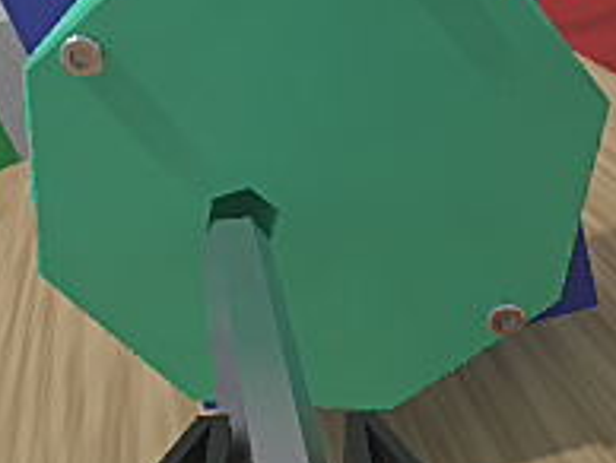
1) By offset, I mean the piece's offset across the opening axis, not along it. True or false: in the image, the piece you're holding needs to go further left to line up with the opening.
False
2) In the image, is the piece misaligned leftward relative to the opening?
Yes
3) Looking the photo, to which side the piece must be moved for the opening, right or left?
Right
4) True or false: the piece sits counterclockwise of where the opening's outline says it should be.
False.
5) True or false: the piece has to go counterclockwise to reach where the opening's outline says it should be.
True.
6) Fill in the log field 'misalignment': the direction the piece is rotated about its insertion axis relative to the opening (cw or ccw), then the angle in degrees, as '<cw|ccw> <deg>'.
cw 18
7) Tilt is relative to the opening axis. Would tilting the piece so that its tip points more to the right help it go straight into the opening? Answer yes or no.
yes
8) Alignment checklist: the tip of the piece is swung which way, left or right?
left
